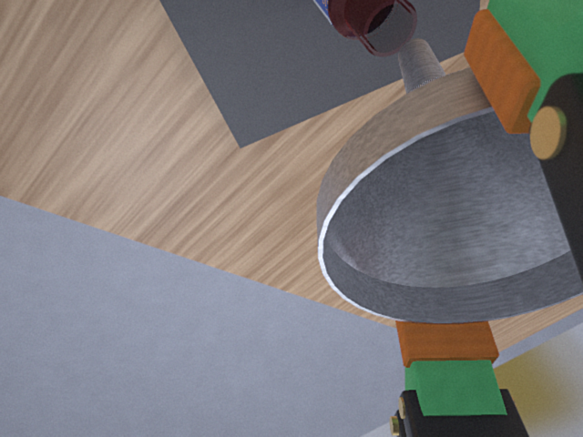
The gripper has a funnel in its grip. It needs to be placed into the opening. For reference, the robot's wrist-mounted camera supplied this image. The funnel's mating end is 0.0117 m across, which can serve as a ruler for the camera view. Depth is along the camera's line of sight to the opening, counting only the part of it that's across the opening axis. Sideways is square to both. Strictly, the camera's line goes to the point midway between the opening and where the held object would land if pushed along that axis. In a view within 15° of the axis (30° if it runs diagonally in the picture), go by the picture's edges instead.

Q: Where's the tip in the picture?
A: (413, 53)
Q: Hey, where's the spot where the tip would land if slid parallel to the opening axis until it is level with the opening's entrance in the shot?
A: (389, 28)
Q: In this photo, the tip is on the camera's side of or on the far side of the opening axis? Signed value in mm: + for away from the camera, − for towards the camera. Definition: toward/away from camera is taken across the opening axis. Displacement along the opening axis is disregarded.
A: 0
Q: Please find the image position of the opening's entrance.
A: (390, 29)
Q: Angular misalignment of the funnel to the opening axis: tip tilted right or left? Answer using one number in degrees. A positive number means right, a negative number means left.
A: 10
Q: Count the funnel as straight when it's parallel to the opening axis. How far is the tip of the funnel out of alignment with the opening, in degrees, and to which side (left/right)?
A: 10 degrees, right
